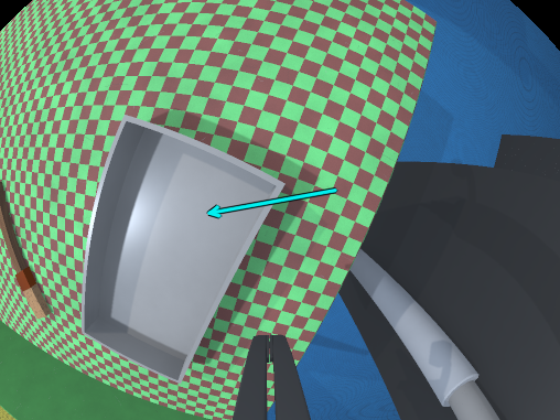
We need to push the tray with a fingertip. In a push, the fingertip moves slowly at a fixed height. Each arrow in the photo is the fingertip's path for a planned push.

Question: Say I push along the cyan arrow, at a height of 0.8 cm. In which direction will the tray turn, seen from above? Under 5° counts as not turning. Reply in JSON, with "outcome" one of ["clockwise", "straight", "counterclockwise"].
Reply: {"outcome": "counterclockwise"}
